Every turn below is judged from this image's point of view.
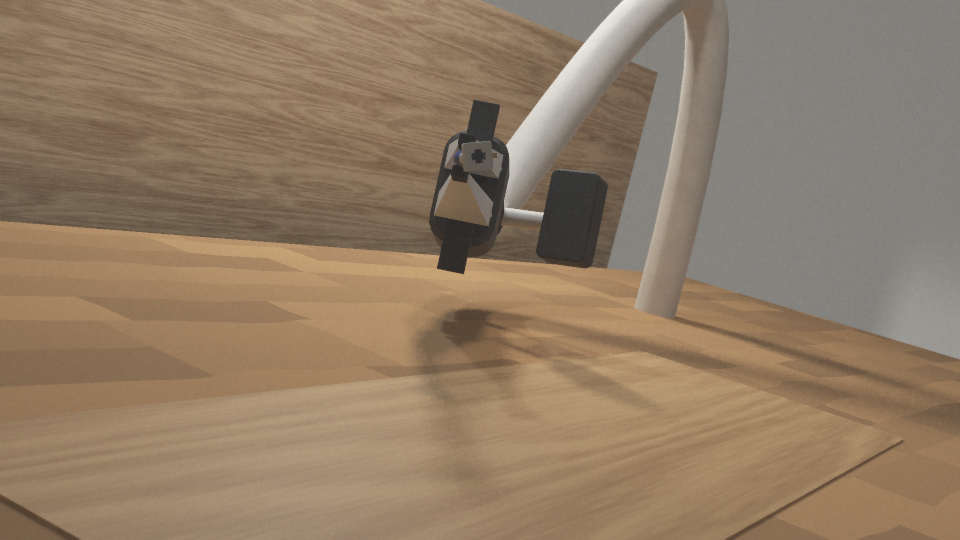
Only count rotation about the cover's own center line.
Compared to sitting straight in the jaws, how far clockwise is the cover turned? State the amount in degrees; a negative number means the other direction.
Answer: -18
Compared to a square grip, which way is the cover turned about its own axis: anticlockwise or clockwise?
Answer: Anticlockwise
